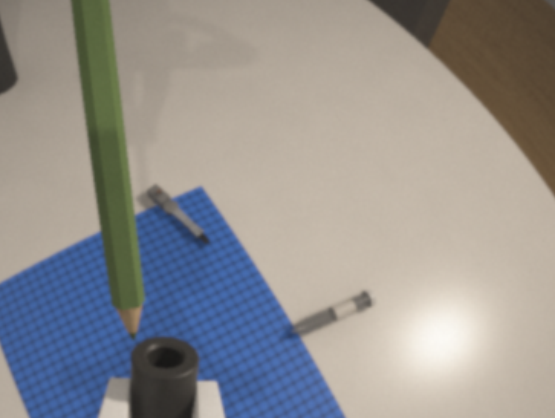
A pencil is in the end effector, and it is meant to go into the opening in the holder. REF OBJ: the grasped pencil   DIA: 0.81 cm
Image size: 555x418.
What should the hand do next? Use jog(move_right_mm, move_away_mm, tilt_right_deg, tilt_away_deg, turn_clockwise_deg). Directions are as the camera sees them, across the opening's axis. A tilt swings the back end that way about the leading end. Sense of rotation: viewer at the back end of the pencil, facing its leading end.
jog(7.8, -5.3, 7, -8, 0)
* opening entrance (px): (165, 355)
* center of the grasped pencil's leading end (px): (133, 339)
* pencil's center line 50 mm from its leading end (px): (106, 132)
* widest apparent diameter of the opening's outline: 36 px
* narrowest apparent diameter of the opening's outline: 22 px
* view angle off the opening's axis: 52°

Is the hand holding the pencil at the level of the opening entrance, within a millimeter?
yes
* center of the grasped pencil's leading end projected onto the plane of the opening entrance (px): (133, 341)
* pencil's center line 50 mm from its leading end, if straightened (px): (134, 132)
